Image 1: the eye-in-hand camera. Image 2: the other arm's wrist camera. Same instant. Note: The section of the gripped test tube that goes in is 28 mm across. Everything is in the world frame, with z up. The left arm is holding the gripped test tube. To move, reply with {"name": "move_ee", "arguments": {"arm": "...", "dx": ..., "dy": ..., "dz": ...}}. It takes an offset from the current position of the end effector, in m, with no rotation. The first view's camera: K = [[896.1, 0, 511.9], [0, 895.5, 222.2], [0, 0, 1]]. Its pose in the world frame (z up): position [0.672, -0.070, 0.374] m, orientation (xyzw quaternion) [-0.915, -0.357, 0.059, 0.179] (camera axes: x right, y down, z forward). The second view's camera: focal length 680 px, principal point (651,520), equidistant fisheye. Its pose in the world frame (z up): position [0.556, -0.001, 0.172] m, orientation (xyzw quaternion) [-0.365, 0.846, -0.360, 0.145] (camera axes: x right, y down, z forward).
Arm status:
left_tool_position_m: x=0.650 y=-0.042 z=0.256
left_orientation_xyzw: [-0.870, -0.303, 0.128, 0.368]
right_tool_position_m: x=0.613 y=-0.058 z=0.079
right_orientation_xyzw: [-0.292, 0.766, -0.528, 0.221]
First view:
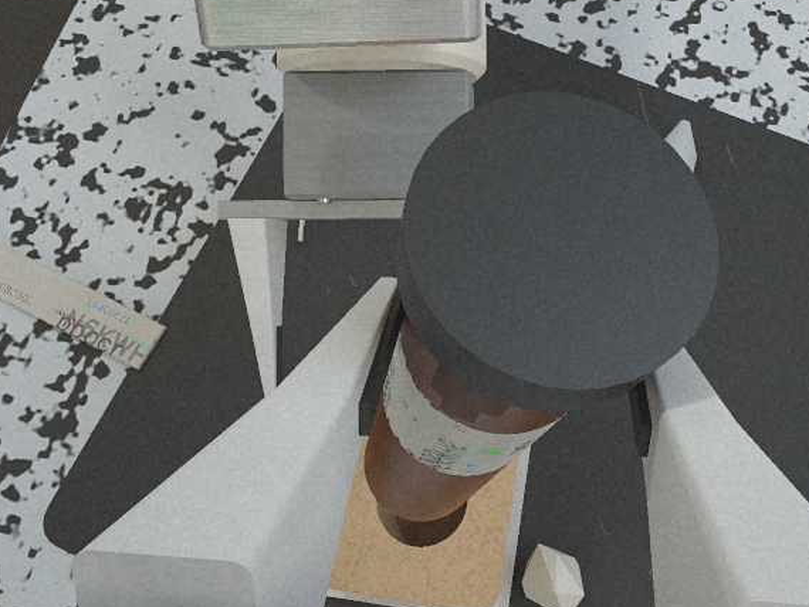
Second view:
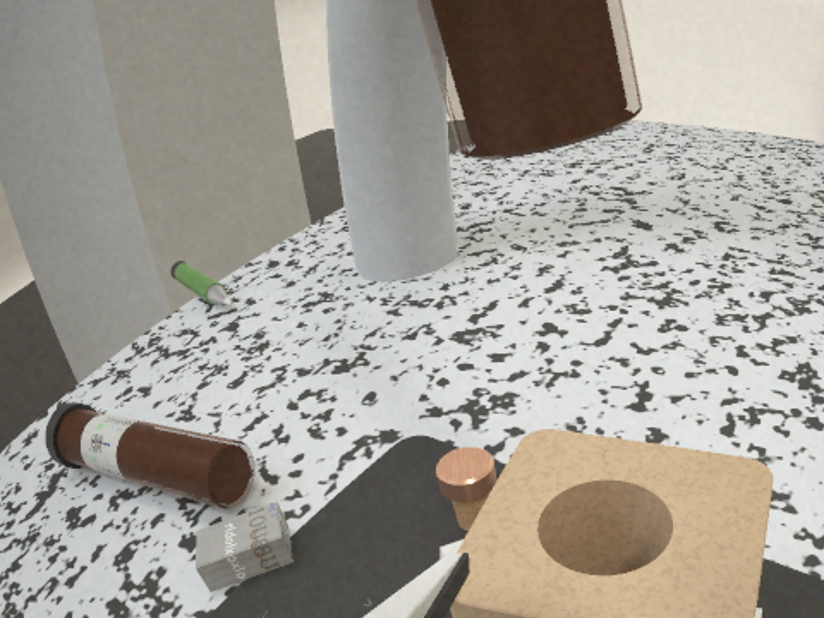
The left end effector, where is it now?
x=0.650 y=-0.042 z=0.256

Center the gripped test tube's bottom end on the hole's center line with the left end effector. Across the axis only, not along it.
{"name": "move_ee", "arguments": {"arm": "left", "dx": -0.003, "dy": -0.006, "dz": 0.000}}

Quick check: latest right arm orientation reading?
[-0.292, 0.766, -0.528, 0.221]

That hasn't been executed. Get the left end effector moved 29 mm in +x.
{"name": "move_ee", "arguments": {"arm": "left", "dx": 0.029, "dy": 0.000, "dz": 0.000}}
